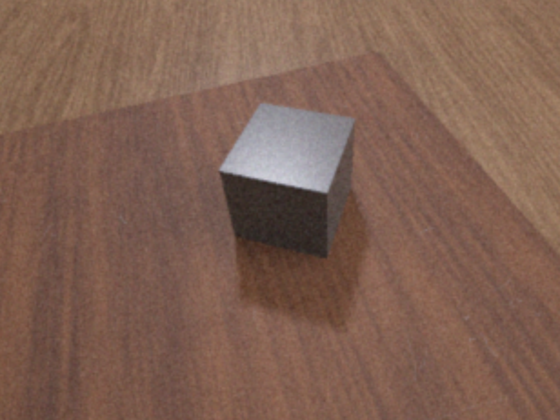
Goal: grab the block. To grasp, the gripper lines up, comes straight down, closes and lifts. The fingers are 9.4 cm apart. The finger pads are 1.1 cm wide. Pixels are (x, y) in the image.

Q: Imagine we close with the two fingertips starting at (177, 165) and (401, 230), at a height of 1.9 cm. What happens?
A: It's held firmly, and lifts cleanly.
